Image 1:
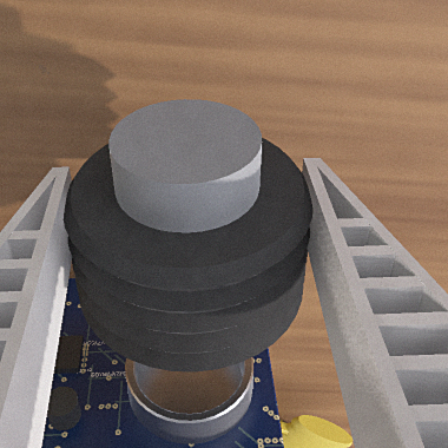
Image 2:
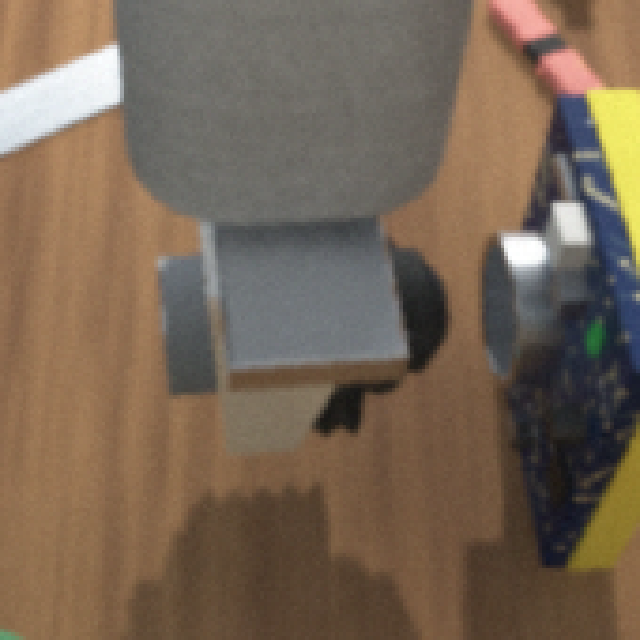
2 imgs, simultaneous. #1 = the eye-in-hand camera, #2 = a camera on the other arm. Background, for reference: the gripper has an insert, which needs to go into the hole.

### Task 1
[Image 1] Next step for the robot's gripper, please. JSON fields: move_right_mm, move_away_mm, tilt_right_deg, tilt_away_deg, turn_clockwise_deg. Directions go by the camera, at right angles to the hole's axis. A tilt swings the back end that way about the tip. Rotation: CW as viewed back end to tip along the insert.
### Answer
{"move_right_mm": -1.1, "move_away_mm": 0.0, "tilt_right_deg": 0, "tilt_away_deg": 0, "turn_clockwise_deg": 0}
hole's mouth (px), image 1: [189, 362]
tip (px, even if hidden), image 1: [192, 333]
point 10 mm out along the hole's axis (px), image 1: [188, 334]
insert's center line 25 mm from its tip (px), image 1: [189, 252]
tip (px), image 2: [442, 308]
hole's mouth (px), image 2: [497, 311]
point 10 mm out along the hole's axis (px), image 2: [445, 313]
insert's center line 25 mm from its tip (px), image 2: [310, 316]
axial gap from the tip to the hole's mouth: 10.5 mm
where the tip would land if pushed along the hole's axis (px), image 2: [496, 306]
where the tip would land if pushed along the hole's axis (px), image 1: [193, 361]
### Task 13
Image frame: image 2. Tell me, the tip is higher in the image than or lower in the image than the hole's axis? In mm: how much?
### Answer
0.9 mm higher
